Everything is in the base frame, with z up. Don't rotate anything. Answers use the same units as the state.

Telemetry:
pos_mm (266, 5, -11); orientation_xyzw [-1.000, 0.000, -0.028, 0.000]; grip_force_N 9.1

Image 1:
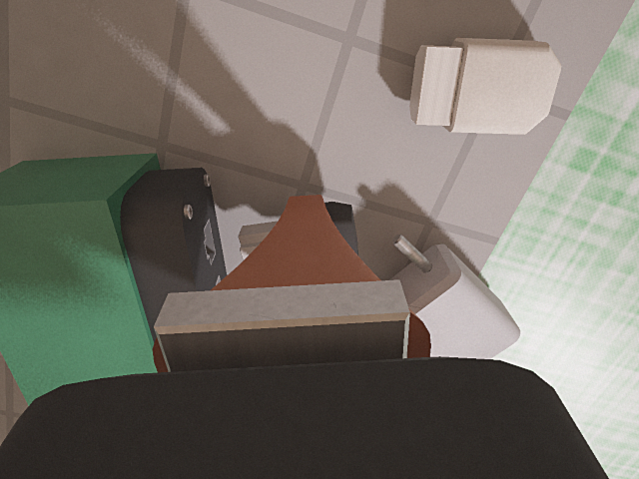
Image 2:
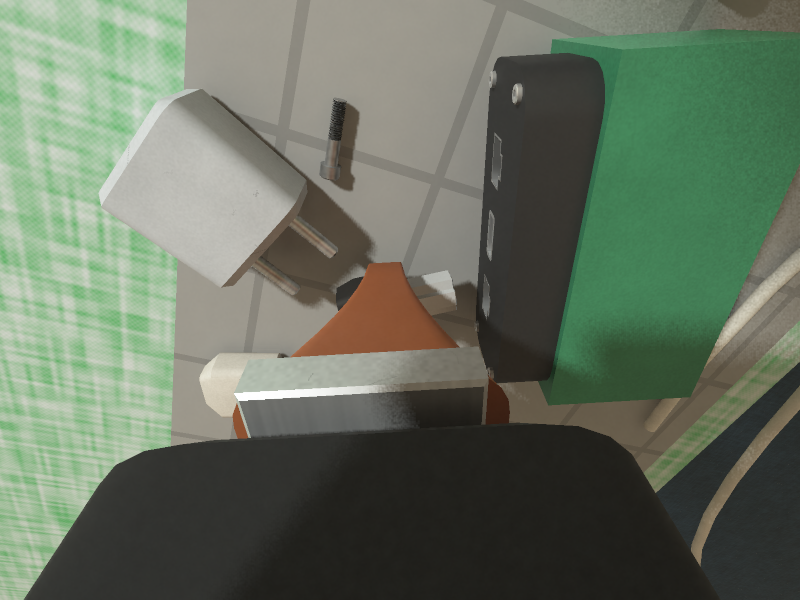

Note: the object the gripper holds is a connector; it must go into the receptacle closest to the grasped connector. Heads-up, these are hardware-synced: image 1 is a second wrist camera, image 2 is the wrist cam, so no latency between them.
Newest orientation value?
[-1.000, 0.000, -0.028, 0.000]
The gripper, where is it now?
(266, 5, -11)
